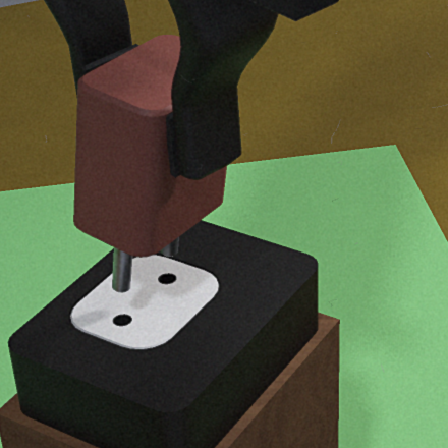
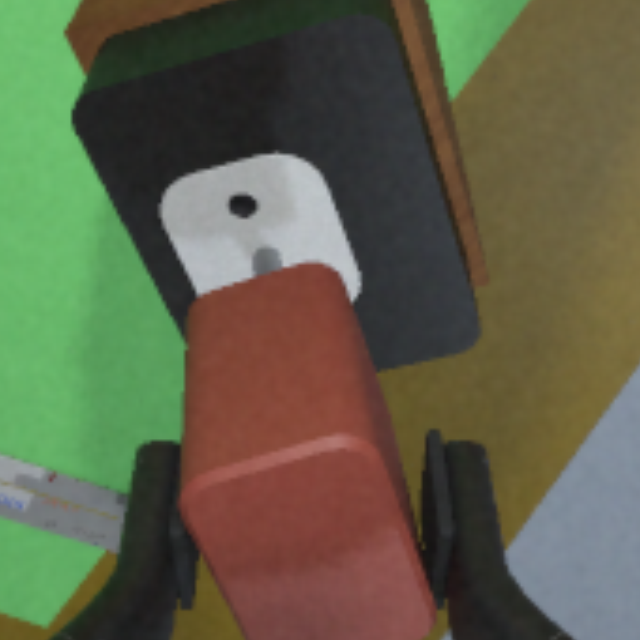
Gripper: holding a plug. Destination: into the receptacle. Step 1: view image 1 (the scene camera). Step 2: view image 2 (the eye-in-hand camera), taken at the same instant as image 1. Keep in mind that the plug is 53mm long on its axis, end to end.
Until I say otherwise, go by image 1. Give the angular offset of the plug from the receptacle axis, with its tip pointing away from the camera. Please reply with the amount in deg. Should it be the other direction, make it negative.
1

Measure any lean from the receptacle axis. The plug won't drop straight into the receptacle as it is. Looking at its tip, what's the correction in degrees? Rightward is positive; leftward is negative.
+8°

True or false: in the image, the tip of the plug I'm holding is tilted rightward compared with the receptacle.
False

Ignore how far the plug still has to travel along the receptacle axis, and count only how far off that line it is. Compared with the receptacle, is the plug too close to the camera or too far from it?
Too close

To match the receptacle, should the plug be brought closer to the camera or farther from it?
Farther

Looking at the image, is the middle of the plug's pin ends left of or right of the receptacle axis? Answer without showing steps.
right

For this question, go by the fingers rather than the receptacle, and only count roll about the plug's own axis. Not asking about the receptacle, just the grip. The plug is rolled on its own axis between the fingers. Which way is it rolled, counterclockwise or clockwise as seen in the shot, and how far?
Counterclockwise, 17°

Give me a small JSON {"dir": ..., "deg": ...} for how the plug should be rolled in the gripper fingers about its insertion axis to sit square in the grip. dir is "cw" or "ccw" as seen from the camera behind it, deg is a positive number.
{"dir": "cw", "deg": 17}

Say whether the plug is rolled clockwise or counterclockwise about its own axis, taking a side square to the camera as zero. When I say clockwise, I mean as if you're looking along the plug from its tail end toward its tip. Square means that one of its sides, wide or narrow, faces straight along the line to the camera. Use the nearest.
clockwise
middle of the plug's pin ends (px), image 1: x=145, y=270
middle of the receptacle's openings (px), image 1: x=145, y=298
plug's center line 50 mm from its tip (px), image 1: x=159, y=81
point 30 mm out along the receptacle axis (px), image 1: x=134, y=195
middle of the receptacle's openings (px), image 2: x=262, y=251
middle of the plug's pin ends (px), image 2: x=285, y=306
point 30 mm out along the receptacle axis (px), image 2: x=251, y=379
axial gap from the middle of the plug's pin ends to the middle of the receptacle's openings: 12 mm
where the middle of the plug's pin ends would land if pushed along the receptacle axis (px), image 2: x=288, y=260
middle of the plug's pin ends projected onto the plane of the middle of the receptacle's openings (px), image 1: x=149, y=309

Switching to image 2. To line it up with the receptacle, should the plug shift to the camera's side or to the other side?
the camera's side

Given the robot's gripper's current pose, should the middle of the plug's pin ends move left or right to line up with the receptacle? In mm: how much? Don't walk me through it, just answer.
left, 4 mm

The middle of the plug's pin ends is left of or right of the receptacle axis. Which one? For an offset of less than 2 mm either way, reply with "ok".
right
